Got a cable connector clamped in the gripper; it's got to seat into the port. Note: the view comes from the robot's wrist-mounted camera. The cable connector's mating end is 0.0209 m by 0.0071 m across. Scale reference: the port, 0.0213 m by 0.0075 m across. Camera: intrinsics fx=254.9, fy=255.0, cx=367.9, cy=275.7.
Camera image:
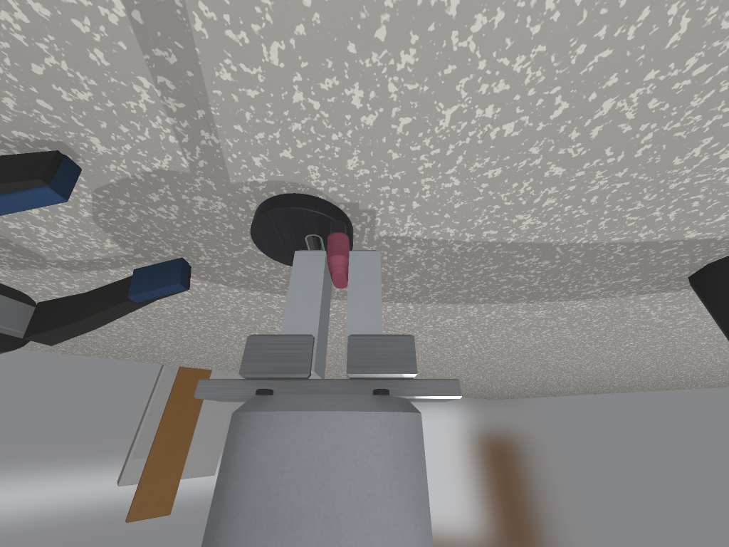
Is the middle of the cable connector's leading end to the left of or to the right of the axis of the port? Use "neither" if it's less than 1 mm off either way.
right

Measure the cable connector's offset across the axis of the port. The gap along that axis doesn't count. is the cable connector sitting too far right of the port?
yes

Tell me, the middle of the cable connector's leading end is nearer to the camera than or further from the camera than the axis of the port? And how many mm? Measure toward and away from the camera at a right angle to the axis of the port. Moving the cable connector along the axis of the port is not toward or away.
nearer, 19.1 mm

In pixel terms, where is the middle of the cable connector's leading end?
(339, 233)

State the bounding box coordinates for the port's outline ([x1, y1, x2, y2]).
[306, 235, 324, 258]

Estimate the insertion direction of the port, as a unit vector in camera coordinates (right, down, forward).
[0.00, -0.87, 0.49]

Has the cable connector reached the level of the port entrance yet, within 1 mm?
no

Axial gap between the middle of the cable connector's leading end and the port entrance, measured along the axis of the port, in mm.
3.6 mm

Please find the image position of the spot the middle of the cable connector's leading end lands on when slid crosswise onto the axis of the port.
(315, 252)

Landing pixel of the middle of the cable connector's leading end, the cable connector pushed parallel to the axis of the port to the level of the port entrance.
(339, 228)
